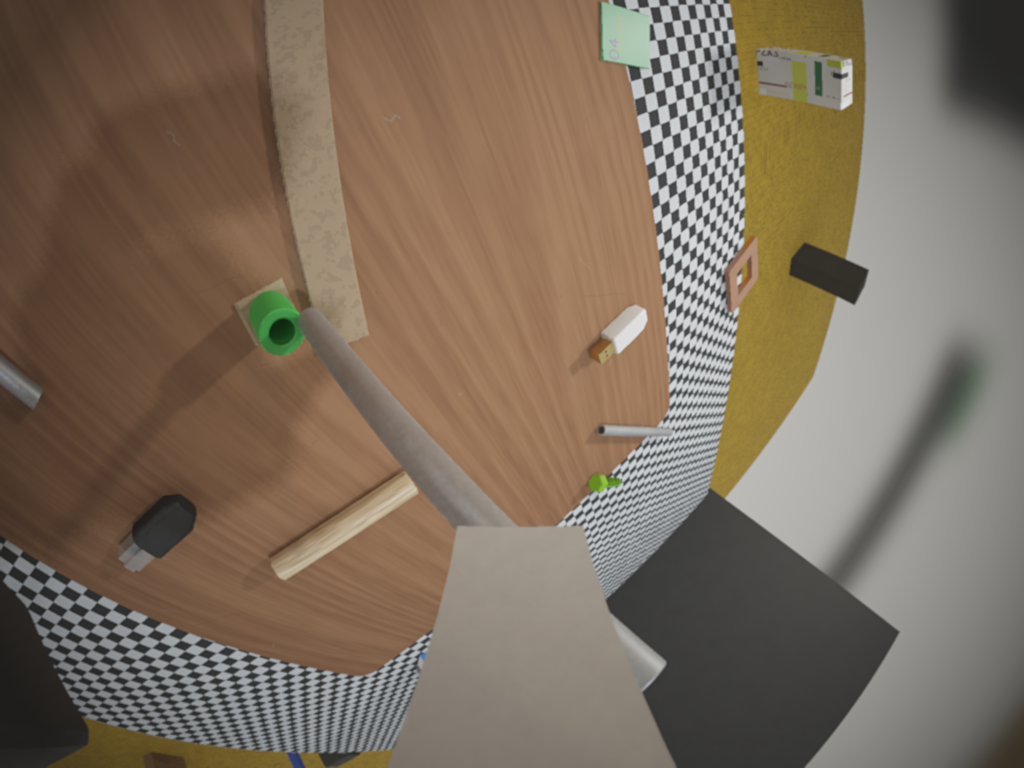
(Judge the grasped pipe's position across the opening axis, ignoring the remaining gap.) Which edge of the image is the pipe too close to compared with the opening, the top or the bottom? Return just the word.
top
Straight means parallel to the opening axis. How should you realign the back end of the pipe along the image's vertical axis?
Tilt it up
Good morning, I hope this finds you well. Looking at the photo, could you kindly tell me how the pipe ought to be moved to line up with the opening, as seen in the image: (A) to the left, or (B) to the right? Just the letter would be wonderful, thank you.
A
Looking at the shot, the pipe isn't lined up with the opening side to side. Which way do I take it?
Left
